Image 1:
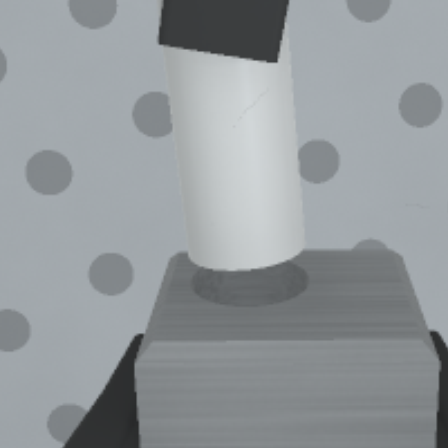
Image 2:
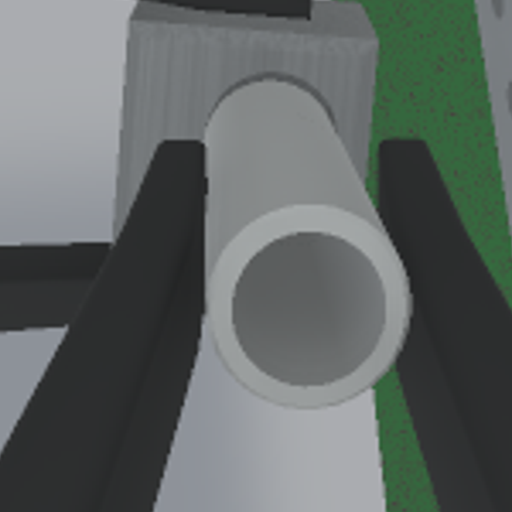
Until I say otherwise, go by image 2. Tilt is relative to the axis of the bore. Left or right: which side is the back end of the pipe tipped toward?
Right

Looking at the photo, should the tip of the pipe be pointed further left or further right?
It should be pointed further right.

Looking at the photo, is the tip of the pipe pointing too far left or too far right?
It's pointing too far left.

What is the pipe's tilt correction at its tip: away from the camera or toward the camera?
The tip needs 4.0° toward the camera.

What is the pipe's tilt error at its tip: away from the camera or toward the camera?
The tip is off by 4.0° away from the camera.

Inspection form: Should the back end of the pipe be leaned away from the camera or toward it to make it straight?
The back end should be leaned 4.0° away from the camera.
